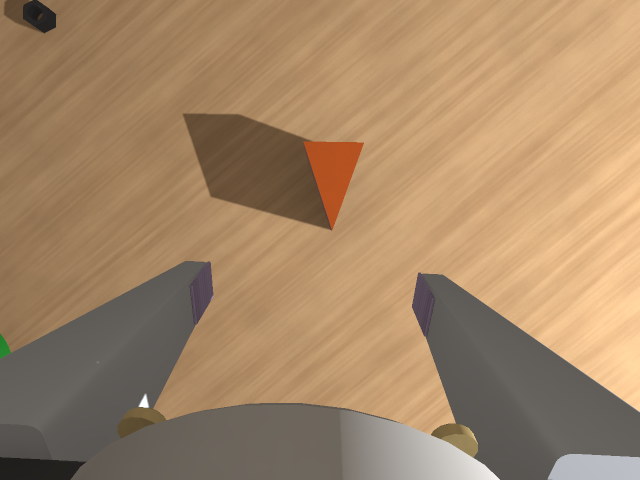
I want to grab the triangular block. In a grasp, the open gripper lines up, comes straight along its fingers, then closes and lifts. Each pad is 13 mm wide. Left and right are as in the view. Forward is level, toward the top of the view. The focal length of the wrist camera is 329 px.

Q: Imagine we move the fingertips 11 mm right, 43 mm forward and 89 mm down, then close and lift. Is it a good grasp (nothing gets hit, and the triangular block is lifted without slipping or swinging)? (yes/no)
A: no
